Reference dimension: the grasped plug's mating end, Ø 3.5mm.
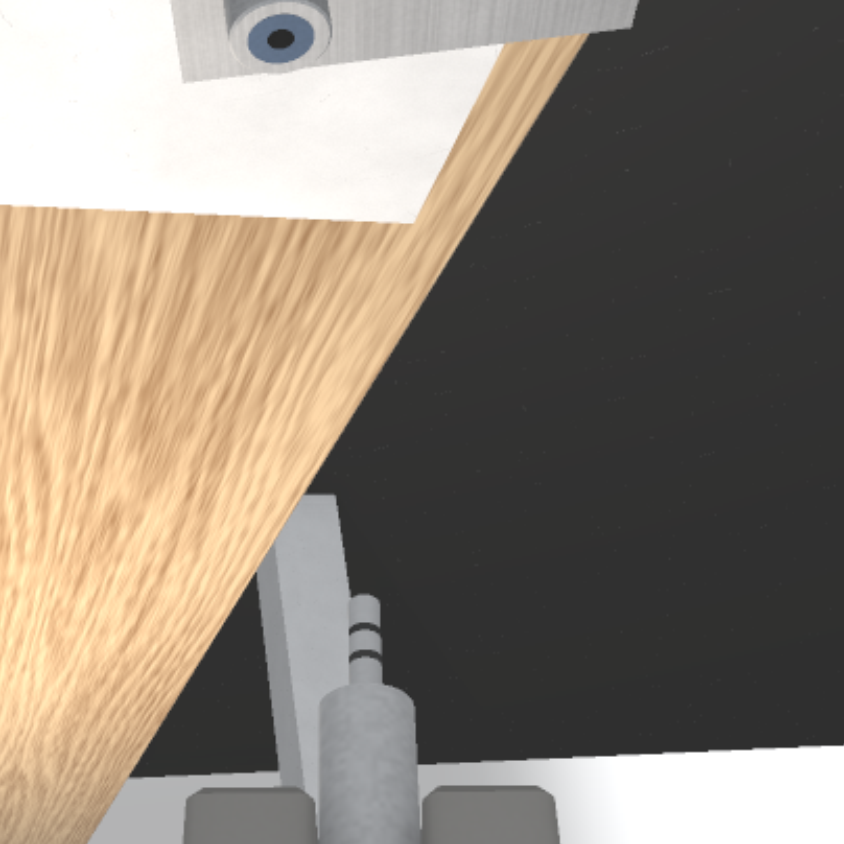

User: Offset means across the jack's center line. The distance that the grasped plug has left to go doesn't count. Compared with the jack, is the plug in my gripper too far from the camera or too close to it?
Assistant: It's too far from the camera.
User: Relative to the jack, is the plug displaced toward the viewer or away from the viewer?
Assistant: Away from the viewer
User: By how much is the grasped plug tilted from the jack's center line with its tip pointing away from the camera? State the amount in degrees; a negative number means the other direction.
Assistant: 16
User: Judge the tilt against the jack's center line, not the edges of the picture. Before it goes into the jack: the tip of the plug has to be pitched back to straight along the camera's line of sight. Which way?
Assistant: Toward the lens
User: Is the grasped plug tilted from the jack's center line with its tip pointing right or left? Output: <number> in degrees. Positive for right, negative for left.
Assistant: 6
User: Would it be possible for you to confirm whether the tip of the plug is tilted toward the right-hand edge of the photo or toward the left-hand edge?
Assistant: It is tilted toward the right-hand edge.
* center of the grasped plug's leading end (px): [363, 600]
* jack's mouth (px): [280, 39]
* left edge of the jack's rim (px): [267, 41]
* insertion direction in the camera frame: [-0.11, -0.89, 0.44]
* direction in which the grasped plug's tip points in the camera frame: [0.03, -0.75, 0.66]
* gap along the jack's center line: 79.6 mm
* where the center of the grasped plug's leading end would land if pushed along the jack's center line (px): [281, 57]
